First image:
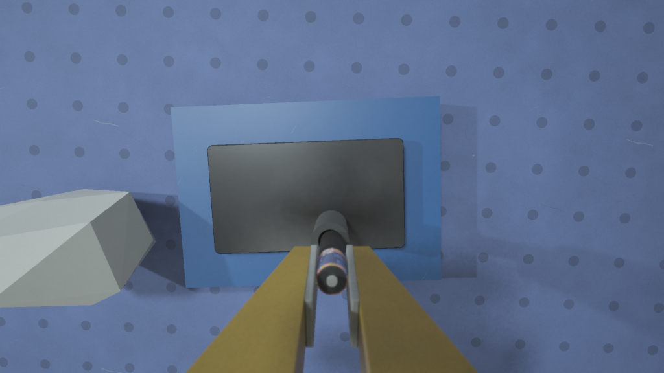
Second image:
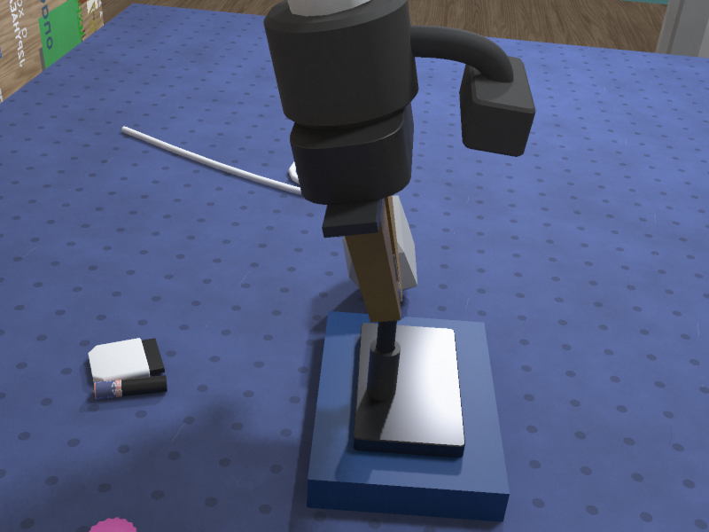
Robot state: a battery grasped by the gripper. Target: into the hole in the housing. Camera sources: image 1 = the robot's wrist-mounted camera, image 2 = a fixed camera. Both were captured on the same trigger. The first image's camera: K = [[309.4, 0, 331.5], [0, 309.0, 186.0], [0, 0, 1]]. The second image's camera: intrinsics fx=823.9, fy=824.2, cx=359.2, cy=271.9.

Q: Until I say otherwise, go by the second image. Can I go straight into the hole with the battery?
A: Not yet. Move the battery 0.9 mm to the far side. Then slide it straight in.
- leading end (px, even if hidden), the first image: [332, 241]
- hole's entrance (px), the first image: [330, 241]
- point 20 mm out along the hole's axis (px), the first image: [329, 254]
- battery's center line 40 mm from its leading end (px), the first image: [332, 275]
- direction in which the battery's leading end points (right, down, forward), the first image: [0.00, -0.10, 1.00]
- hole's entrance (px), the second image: [385, 347]
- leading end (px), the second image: [385, 347]
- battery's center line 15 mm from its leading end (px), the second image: [387, 326]
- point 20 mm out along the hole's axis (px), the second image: [388, 318]
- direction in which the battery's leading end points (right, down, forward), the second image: [-0.05, 0.83, 0.55]
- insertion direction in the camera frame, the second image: [-0.06, 0.84, 0.54]
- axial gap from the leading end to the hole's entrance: 0.2 mm
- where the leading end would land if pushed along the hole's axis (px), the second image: [385, 347]
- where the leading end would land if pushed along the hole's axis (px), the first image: [332, 241]
